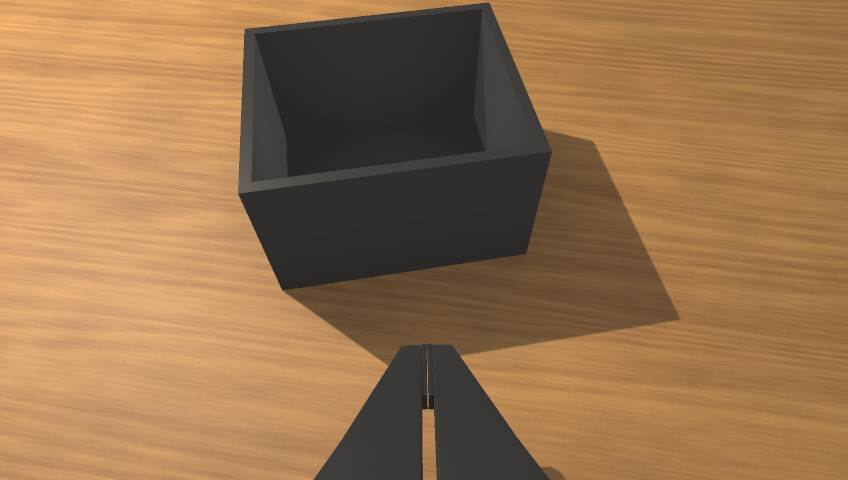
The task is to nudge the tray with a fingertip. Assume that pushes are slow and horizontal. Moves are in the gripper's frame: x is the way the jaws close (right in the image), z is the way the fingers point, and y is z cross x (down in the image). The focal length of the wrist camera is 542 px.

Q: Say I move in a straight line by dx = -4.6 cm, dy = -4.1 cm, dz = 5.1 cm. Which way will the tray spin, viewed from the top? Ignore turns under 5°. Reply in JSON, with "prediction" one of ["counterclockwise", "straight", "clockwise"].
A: {"prediction": "clockwise"}

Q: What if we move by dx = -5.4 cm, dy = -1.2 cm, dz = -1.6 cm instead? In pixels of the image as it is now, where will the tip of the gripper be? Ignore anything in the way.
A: [213, 340]

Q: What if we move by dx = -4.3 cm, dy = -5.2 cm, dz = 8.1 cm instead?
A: [315, 141]

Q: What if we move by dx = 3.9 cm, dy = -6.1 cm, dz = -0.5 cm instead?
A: [578, 133]

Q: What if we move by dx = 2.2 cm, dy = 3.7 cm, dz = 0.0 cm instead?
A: [500, 457]

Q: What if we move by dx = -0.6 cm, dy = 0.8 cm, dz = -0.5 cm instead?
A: [405, 385]

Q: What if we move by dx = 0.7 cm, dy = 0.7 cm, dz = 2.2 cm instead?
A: [447, 336]
